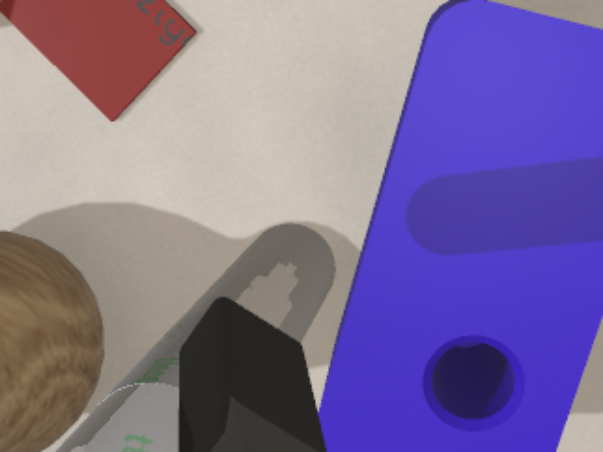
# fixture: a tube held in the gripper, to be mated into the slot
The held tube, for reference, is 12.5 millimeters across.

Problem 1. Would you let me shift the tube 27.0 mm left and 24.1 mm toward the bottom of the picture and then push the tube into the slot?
No. That move goes the wrong way. Swing the tube's tail end 3.3° right, pivoting on its leading end. Move the tube 27.0 mm right and 24.1 mm toward the bottom of the picture. Then push it straight in.
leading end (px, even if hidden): [291, 266]
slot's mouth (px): [473, 383]
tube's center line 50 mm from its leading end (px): [219, 364]
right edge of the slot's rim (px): [515, 385]
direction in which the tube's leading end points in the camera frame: [0.23, -0.23, 0.95]
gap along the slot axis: 28.3 mm
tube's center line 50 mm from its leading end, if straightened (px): [247, 364]
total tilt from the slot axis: 3.3°
